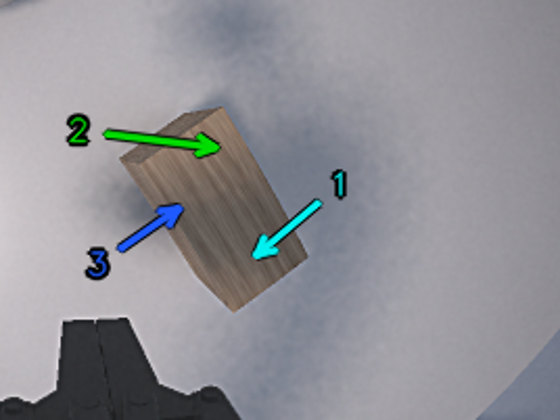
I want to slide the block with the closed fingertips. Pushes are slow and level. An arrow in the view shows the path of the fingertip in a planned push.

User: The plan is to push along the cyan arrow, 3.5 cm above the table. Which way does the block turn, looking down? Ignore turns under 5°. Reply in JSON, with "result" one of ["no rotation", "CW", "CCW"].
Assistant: {"result": "CW"}
